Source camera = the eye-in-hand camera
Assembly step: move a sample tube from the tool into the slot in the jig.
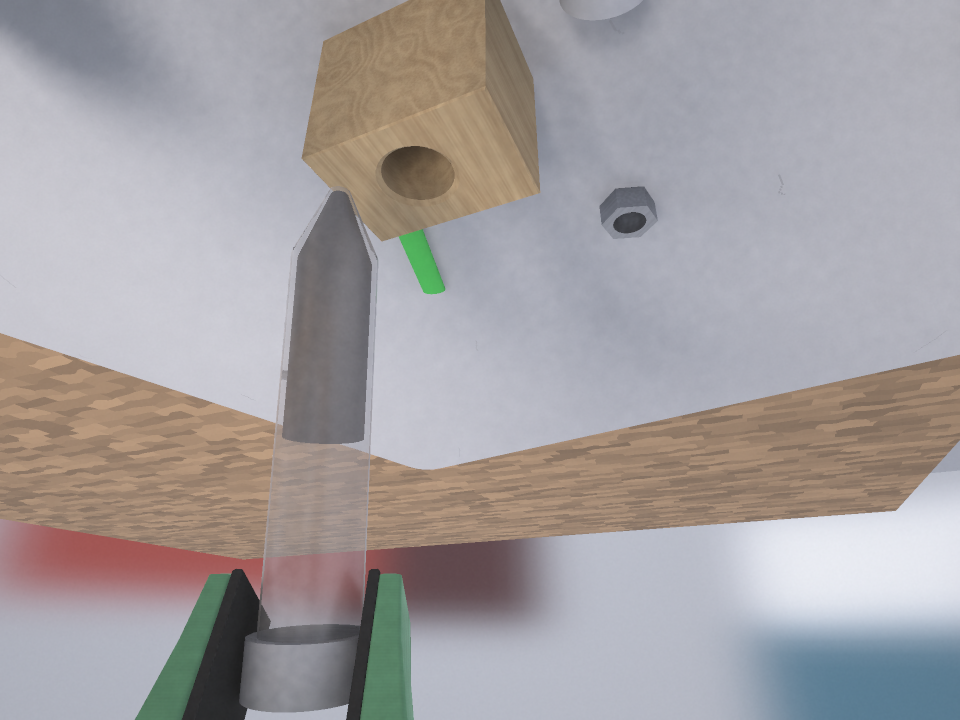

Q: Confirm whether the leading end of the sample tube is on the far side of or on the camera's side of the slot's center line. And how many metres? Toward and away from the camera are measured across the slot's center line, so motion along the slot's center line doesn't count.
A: 0.010 m to the camera's side
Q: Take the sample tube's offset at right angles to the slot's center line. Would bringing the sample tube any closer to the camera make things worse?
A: Yes
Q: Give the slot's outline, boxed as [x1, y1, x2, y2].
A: [380, 150, 454, 203]
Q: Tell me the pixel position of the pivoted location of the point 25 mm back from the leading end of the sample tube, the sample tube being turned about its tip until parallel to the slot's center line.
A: [324, 300]
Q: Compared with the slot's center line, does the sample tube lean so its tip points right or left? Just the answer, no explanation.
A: Left
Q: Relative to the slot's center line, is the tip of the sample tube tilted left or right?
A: Left
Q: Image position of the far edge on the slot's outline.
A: [413, 202]
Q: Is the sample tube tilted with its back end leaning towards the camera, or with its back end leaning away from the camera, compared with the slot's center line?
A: Away
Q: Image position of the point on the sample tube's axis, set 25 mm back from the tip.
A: [332, 311]
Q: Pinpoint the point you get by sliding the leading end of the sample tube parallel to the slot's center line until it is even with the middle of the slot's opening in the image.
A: [348, 133]
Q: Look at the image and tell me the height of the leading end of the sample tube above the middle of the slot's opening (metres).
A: 0.016
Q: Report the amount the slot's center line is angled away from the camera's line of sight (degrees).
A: 46
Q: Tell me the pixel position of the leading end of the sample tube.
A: [339, 192]
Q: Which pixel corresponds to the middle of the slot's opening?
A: [417, 178]
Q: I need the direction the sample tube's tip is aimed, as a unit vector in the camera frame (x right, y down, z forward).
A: [-0.01, -0.96, 0.29]
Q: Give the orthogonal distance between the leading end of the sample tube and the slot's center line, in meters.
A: 0.018
